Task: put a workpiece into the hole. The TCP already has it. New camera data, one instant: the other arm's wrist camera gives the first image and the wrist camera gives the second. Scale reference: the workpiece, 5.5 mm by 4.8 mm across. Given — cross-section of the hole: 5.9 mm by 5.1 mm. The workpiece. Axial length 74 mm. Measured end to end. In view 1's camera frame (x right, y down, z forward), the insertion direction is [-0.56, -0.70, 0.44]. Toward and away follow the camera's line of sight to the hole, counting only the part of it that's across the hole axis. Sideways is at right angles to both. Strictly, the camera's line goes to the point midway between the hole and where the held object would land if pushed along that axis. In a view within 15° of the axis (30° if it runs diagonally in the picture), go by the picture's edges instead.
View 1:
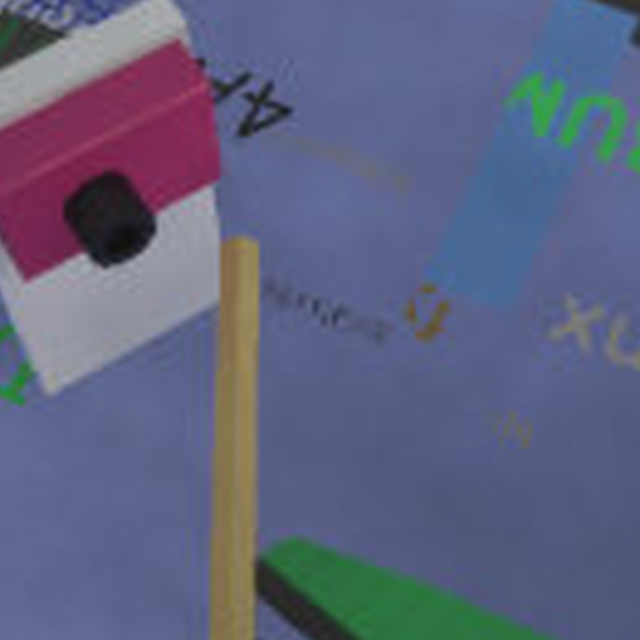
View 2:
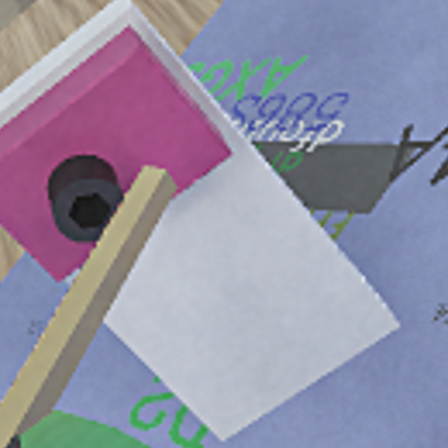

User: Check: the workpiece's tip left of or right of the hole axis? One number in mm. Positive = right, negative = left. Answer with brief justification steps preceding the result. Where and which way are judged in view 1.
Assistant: Tip at (240, 247), hole at (123, 240)
Gap along the axis ≈ 11.0 mm
Pushed straight in, it lands at (197, 186)
Its miss has a component of 91.6 px right
Scale that way ≈ 7.78 px/mm
Offset = 91.6 / 7.78 = 11.8 mm
So: 11.8
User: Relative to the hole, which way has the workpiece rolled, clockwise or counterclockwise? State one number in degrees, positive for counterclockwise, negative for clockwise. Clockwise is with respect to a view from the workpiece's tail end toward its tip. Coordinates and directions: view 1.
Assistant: -5
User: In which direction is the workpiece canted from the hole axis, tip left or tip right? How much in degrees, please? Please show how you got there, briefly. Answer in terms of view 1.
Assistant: Tip at (240, 247)
50 mm back along its center line: (232, 610)
If it were straight, that would be at (470, 564)
The difference has a component of 218.0 px left
At about 9.13 px/mm, that's 218.0 / 9.13 = 23.9 mm
Its tail end leans asin(23.9 / 50) = 29° that way, so its tip points right
So: right, 29°
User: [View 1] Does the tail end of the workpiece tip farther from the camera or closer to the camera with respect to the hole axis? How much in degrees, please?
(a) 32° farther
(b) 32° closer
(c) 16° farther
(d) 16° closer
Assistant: d
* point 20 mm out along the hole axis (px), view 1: (200, 356)
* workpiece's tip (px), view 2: (157, 181)
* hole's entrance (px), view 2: (89, 211)
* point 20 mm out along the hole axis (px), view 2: (110, 288)
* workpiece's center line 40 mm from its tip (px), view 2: (21, 415)
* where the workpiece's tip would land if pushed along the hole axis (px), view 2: (142, 144)
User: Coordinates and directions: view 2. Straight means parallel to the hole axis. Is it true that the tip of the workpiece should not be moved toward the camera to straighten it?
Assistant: Yes
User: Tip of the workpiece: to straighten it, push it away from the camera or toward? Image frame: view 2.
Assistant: Away
